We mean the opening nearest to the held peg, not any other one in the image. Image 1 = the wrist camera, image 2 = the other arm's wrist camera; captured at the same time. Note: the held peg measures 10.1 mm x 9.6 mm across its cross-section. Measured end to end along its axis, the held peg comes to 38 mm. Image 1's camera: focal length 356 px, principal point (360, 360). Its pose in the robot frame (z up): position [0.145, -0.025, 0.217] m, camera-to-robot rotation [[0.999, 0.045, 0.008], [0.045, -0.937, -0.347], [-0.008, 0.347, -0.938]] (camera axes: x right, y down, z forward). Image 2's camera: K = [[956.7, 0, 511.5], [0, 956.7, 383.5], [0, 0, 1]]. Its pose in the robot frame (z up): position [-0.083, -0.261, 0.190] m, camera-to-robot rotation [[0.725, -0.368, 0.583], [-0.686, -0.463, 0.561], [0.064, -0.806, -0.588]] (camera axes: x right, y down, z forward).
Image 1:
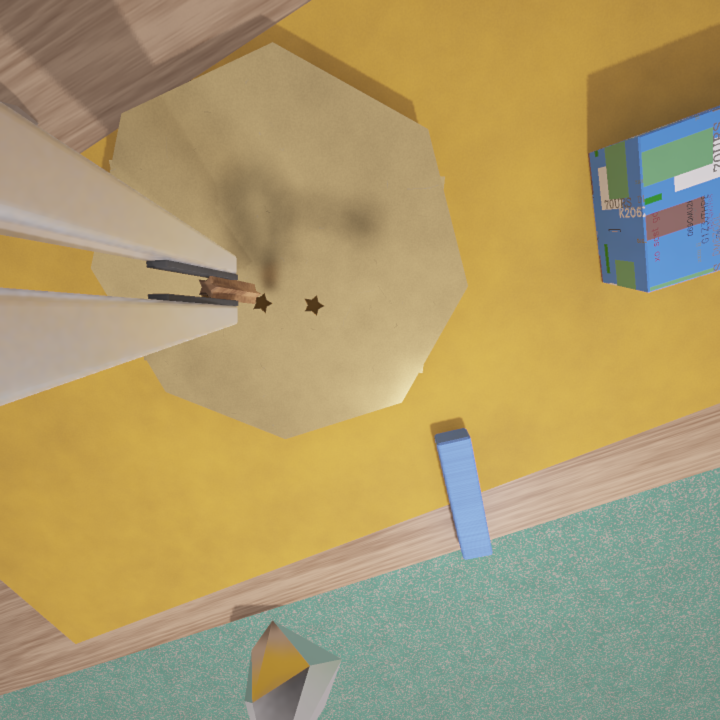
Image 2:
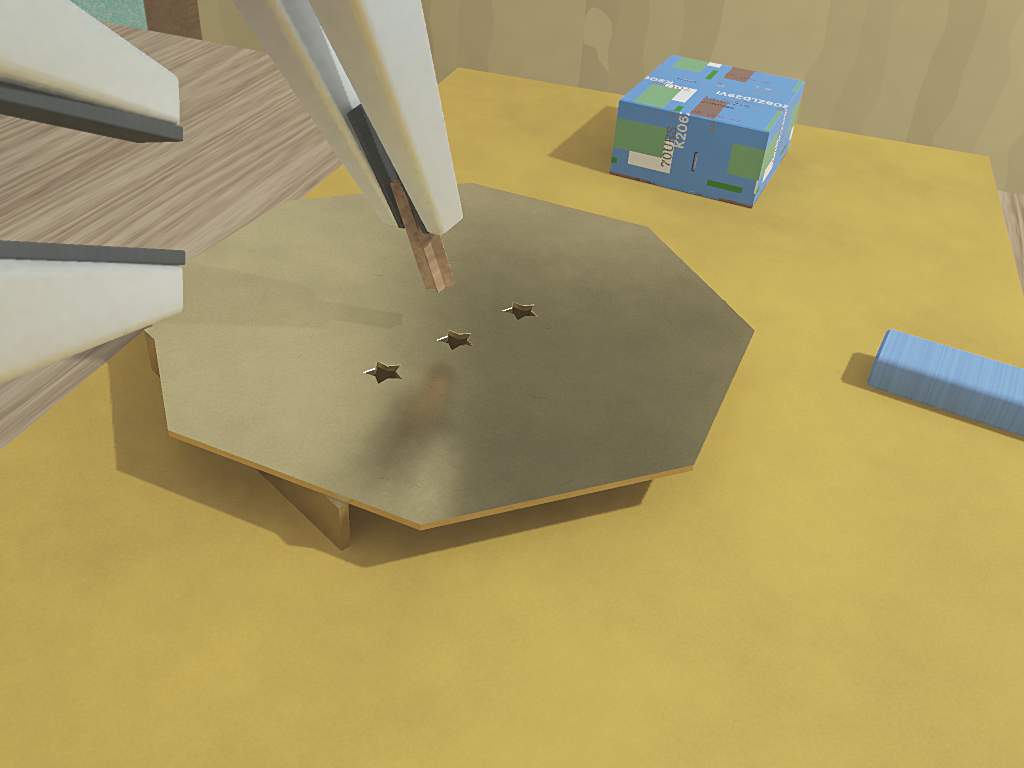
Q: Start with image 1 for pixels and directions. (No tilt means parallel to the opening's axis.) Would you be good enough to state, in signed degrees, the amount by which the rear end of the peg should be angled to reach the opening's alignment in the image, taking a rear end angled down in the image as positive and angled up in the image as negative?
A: +14°
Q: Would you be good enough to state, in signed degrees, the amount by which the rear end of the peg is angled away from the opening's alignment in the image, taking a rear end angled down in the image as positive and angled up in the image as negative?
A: -14°
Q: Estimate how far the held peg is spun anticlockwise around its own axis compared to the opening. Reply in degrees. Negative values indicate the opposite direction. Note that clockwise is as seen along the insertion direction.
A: 3
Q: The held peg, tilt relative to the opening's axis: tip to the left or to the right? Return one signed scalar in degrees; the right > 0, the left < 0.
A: 11
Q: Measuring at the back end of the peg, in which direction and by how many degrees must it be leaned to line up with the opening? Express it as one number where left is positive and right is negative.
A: -11°
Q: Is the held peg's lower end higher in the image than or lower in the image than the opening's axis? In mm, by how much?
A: 8 mm higher
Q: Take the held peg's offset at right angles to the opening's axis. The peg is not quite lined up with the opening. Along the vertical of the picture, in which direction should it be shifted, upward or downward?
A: Downward
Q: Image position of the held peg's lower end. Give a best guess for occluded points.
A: (252, 294)
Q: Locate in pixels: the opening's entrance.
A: (261, 303)
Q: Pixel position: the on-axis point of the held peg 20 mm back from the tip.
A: (231, 290)
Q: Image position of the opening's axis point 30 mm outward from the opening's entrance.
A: (245, 315)
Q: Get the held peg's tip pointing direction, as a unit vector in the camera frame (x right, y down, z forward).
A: [0.19, -0.10, 0.98]
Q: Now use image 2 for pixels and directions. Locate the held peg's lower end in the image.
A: (442, 286)
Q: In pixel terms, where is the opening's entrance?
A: (456, 339)
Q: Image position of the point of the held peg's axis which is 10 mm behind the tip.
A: (433, 258)
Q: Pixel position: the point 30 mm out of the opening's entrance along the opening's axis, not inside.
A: (459, 257)
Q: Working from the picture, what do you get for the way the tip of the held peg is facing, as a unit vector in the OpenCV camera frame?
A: [0.24, 0.80, 0.54]
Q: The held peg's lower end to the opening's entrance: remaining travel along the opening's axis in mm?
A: 16 mm
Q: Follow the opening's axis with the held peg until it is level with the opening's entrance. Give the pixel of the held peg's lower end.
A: (441, 329)
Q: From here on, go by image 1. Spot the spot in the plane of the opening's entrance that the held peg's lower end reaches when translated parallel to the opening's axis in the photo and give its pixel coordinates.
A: (261, 289)
